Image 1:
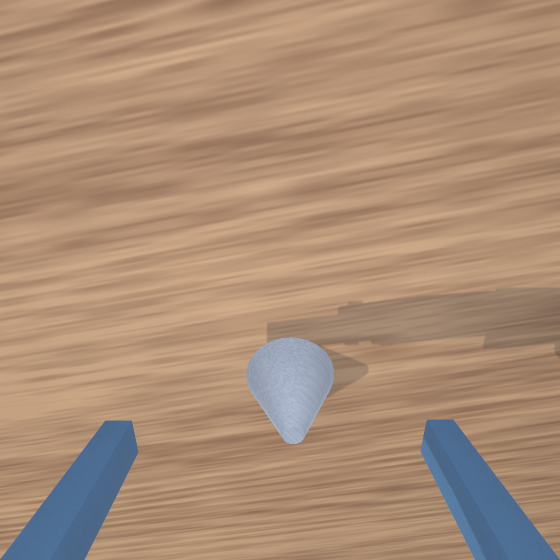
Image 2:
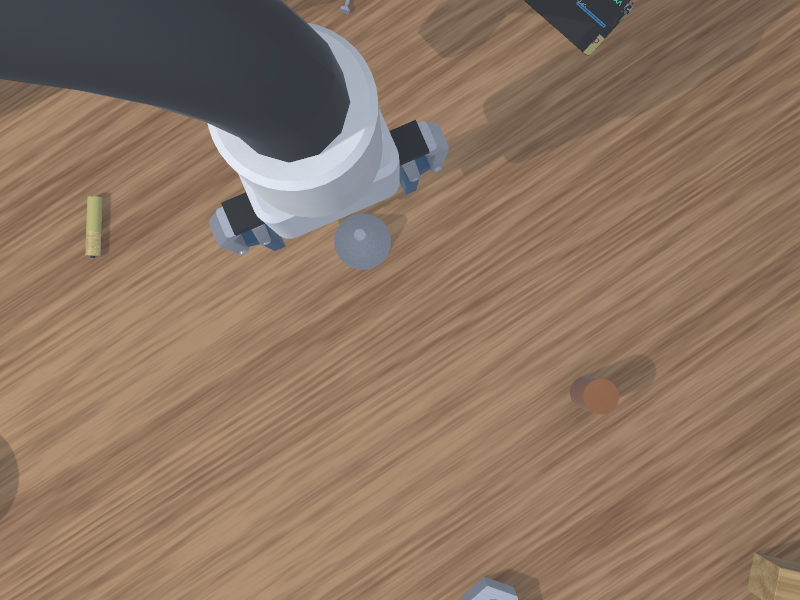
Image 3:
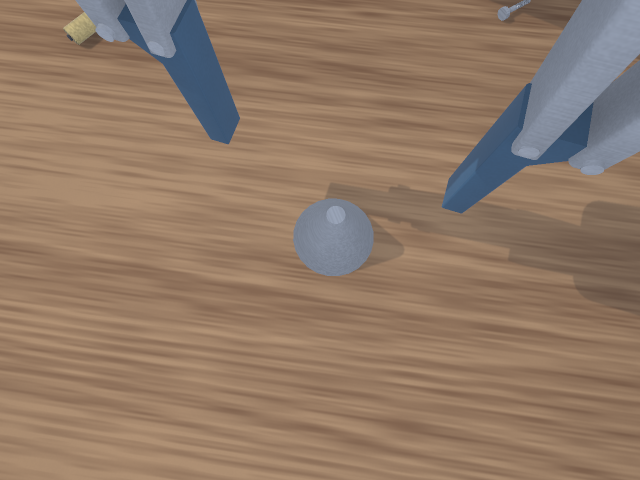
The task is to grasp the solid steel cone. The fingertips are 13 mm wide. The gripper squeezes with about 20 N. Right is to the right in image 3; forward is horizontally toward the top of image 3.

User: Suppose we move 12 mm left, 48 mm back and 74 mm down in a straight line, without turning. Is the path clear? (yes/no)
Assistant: no
